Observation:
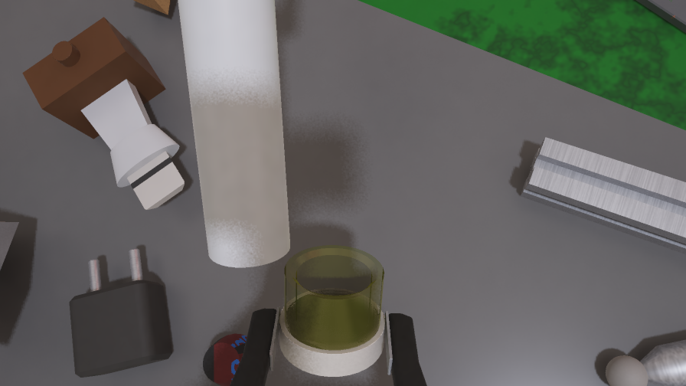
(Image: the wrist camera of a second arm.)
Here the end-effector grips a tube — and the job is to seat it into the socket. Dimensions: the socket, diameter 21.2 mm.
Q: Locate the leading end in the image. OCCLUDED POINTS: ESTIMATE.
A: [249, 248]
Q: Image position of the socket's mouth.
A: [334, 270]
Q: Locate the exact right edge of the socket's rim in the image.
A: [372, 269]
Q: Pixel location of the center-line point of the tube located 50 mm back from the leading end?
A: [231, 44]
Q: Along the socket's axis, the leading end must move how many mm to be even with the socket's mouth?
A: 10.8 mm
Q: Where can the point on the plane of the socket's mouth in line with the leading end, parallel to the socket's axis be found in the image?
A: [251, 284]
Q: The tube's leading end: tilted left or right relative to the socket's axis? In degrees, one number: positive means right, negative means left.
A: 3.3
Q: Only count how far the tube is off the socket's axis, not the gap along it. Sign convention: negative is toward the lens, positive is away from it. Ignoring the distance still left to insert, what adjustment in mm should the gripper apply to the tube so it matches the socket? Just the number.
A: 6.7
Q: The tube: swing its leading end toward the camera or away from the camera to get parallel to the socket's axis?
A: away
